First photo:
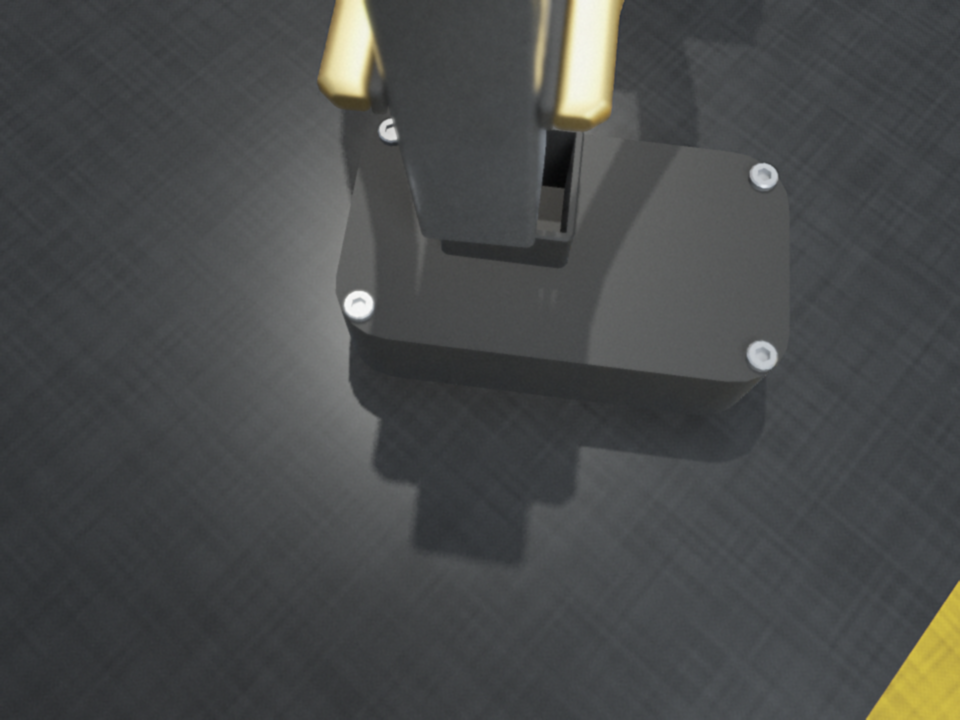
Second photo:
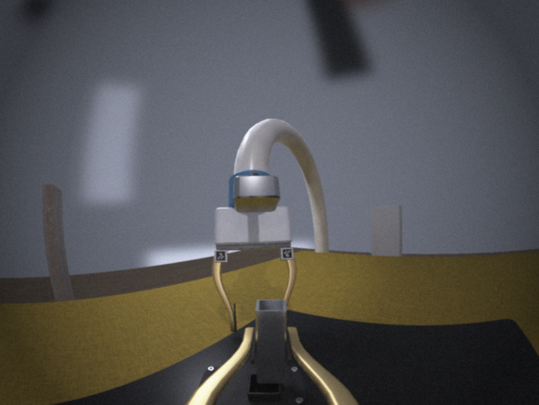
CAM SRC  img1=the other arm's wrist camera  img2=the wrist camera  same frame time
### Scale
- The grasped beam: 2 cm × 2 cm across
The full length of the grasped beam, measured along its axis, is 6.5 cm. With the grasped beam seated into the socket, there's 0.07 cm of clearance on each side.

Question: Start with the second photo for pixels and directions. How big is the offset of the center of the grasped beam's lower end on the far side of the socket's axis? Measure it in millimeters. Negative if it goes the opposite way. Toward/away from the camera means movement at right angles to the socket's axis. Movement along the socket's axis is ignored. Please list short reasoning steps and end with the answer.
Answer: The second photo: tip at [270, 375], socket at [264, 382]
The first photo: tip at [483, 191], socket at [513, 174]
Let g be the gap along the axis, d the offset away from the second photo's camera, and s the offset to the right in the second photo
s ≈ 5.3 mm
In the second photo it looks 6.0 mm out along the axis: 0.68 g + 0.73 d - 0.02 s = 6.0
In the first photo it looks -3.5 mm out along the axis: 0.53 g - 0.84 d - 0.05 s = -3.5
Solving: g = 2.9 mm, d = 5.7 mm
Answer: 5.7

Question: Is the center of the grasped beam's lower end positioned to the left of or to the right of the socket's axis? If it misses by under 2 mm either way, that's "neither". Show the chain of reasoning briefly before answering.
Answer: Tip at [270, 375], socket at [264, 382]
Gap along the axis ≈ 2.9 mm
Pushed straight in, it lands at [270, 377]
Its miss has a component of 6.9 px to the right
Scale that way ≈ 1.31 px/mm
Offset = 6.9 / 1.31 = 5.3 mm
Answer: right

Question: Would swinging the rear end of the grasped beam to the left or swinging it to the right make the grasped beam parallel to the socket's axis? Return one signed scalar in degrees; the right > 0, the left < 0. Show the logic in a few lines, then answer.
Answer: Tip at [270, 375]
50 mm back along its center line: [271, 323]
If it were straight, that would be at [266, 325]
The difference has a component of 4.8 px to the right
At about 1.47 px/mm, that's 4.8 / 1.47 = 3.3 mm
Its rear end leans asin(3.3 / 50) = 4° that way, so its tip points to the left
Answer: -4

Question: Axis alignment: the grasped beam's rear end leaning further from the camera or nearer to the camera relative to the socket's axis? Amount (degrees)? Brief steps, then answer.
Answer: If it were straight, the grasped beam would be seen about 45° from end-on
It's seen about 47° from end-on
Its rear end leans 47 - 45 = 2° further from the camera, so its tip points nearer to the camera
Answer: 2° further
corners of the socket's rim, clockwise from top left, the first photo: [463, 118], [576, 132], [566, 233], [447, 218]
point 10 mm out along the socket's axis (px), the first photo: [517, 142]
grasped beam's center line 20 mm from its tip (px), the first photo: [478, 128]
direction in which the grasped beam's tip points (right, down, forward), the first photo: [0.04, 0.31, 0.95]
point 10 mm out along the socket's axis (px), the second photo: [263, 374]
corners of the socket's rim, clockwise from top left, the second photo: [251, 374], [277, 373], [278, 392], [248, 392]
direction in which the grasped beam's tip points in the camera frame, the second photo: [-0.01, 1.00, -0.08]
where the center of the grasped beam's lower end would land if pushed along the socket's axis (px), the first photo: [483, 199]

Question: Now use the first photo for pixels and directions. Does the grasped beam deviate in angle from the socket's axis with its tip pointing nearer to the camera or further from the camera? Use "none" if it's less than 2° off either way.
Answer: further

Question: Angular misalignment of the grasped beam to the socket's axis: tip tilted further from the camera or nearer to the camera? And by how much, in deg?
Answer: 3° further

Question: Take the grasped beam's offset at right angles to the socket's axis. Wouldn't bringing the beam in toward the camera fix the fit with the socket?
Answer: No

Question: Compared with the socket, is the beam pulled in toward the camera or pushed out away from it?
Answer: Pulled in
